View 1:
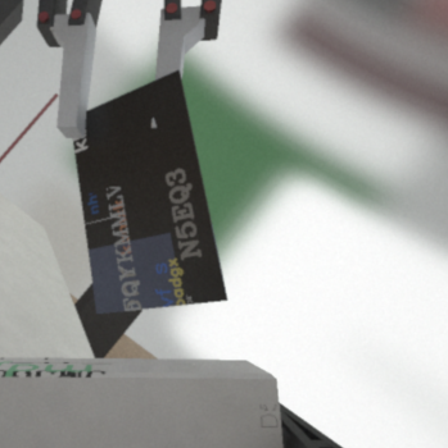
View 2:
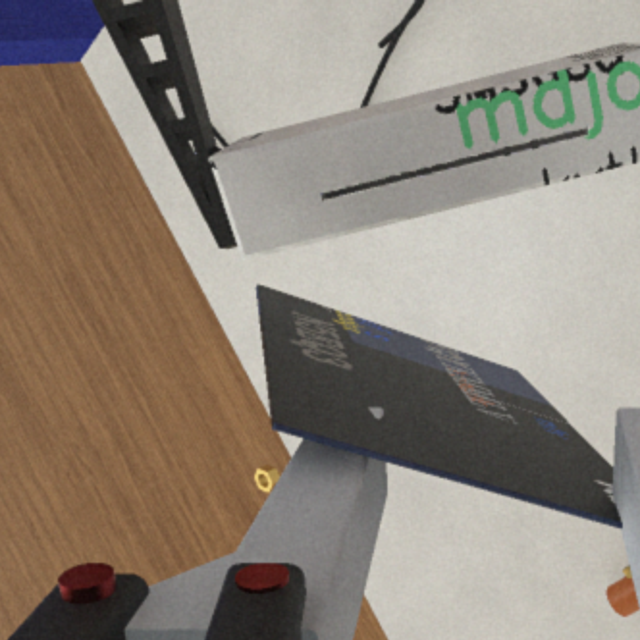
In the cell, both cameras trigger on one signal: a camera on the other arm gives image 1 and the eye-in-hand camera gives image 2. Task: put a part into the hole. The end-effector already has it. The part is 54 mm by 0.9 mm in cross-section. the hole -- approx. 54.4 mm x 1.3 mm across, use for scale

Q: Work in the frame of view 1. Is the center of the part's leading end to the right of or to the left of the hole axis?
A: right
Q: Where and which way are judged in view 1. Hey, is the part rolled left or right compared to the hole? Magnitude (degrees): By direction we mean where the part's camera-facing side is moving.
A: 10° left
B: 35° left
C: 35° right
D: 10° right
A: B
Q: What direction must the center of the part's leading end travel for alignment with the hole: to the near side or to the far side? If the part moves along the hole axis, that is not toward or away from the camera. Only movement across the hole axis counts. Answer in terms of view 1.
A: near side
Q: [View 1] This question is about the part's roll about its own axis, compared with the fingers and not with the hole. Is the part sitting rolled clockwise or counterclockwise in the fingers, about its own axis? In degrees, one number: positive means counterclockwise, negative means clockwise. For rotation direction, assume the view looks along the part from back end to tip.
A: -22
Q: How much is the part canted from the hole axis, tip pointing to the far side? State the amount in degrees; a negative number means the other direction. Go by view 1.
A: 1
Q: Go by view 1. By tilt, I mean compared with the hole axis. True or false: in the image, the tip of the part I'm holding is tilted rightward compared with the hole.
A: True
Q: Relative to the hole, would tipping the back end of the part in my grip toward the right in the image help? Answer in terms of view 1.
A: Yes
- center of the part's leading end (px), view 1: x=156, y=308
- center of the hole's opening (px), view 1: x=101, y=363
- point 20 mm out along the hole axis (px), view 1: x=102, y=293
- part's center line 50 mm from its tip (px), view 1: x=134, y=178
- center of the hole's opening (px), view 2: x=455, y=164
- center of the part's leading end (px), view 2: x=392, y=330
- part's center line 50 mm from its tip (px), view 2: x=439, y=403
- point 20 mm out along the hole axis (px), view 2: x=460, y=176
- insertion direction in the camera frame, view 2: [-0.09, -0.39, 0.92]
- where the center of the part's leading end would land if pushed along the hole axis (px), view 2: x=392, y=313
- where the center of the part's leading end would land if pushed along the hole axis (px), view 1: x=156, y=348
